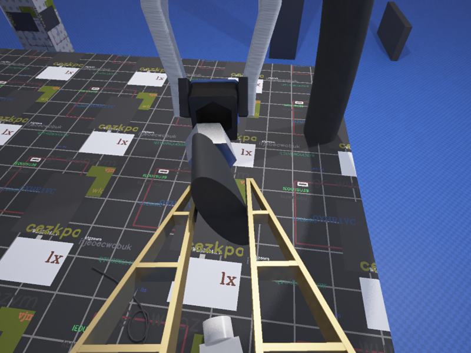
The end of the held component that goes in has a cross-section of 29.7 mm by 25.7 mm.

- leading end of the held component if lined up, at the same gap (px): [211, 143]
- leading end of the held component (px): [207, 139]
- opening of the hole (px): [214, 119]
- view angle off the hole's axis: 31 degrees
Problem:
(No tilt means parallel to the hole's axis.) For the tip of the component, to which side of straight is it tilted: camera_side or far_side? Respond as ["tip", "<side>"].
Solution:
["tip", "far_side"]
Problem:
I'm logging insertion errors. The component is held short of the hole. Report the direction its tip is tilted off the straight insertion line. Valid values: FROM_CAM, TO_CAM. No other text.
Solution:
FROM_CAM
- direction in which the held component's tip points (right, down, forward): [-0.21, -0.64, 0.74]
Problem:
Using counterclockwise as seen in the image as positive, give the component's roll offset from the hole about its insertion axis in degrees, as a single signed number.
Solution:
23
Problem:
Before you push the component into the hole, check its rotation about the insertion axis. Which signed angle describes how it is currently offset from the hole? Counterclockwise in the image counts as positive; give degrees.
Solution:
+23°
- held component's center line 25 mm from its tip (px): [213, 162]
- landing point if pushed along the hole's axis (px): [210, 116]
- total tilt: 12 degrees
